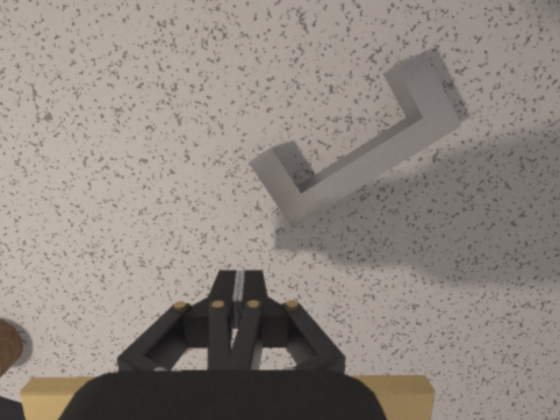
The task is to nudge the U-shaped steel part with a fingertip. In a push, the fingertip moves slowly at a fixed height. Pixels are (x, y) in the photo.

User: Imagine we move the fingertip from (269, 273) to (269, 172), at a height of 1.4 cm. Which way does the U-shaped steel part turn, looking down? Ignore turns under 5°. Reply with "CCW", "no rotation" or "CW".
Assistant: CW

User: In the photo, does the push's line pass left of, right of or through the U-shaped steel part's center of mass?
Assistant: Left of it

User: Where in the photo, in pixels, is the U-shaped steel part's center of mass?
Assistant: (354, 154)
